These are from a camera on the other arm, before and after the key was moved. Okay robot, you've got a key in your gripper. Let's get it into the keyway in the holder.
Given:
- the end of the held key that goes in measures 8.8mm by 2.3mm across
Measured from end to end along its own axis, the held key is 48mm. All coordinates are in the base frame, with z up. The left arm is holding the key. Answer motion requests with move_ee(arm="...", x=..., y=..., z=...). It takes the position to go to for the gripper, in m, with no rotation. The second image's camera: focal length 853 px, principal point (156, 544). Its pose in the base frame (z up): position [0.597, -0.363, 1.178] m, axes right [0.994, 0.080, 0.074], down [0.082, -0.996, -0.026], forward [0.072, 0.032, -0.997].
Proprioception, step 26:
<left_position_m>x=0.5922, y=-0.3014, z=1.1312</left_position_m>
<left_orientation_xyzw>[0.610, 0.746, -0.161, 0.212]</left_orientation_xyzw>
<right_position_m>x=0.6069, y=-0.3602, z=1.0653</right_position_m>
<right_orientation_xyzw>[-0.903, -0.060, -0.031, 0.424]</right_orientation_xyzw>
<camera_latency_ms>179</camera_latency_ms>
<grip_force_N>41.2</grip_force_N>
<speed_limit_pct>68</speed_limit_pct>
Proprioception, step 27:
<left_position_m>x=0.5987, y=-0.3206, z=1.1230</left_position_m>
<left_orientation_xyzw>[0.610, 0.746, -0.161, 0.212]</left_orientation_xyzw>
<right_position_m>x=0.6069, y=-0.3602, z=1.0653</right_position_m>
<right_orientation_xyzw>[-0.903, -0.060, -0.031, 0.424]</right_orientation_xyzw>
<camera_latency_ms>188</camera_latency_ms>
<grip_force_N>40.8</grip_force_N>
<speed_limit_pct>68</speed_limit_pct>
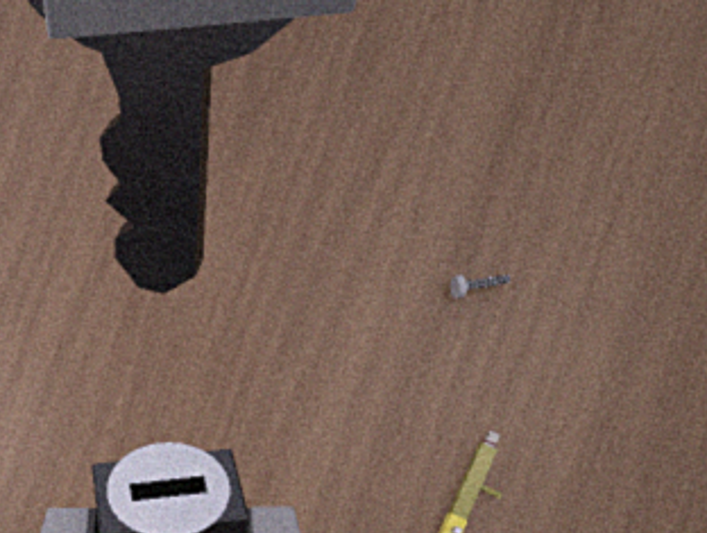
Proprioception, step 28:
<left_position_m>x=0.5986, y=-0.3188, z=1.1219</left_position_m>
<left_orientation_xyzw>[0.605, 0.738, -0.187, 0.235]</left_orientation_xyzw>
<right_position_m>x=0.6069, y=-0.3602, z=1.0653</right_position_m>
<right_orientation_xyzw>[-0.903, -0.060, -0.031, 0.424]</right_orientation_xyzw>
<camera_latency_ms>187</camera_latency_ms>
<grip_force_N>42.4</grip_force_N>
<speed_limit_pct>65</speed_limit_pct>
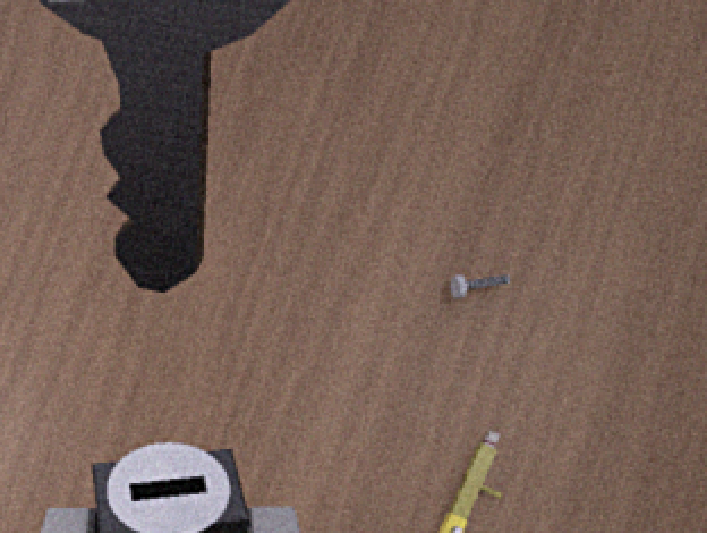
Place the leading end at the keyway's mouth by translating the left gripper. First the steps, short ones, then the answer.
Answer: Now at x=0.5986, y=-0.3188, z=1.1219
Move by x=0.0045, y=-0.0175, z=-0.0208
x: 0.5986 + 0.0045 = 0.6031
y: -0.3188 - 0.0175 = -0.3363
z: 1.1219 - 0.0208 = 1.1011
Answer: move_ee(arm="left", x=0.6031, y=-0.3363, z=1.1011)
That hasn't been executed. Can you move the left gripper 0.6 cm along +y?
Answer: move_ee(arm="left", x=0.5986, y=-0.3128, z=1.1219)
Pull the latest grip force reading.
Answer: 42.4 N
